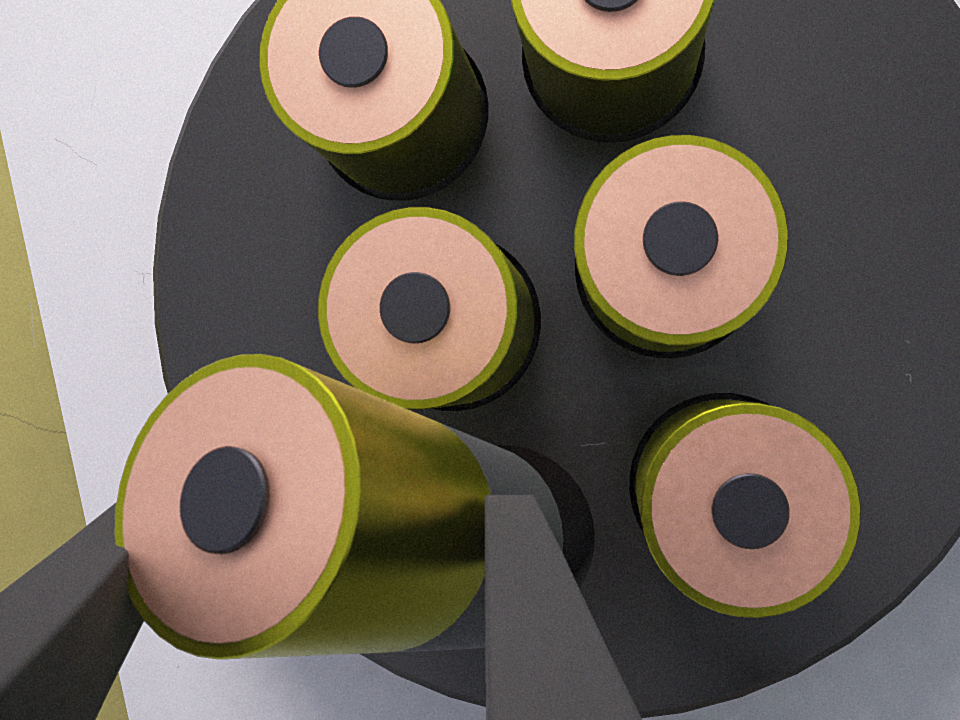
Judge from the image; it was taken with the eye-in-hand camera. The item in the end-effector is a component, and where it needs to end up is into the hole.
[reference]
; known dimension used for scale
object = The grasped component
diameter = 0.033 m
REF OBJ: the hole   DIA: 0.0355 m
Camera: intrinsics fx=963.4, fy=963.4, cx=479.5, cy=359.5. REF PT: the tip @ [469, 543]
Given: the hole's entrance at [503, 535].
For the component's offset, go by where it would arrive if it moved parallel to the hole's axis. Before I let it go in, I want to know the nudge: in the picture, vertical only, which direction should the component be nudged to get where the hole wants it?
Down

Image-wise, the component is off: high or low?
High

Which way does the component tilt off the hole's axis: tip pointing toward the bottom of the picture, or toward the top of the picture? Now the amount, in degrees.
13 degrees down

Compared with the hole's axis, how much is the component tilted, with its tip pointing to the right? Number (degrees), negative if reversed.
17

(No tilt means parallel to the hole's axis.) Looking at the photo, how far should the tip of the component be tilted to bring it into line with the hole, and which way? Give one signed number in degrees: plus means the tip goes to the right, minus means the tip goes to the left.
-17°

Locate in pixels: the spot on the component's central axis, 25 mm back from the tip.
[393, 530]

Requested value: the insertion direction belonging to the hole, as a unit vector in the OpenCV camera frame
[0.14, 0.02, 0.99]

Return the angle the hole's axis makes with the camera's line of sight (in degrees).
11

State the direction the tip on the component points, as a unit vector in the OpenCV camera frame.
[0.42, 0.24, 0.87]

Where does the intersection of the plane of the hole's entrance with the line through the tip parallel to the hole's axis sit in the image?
[492, 517]

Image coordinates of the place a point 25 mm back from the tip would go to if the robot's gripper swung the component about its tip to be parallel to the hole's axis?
[442, 573]
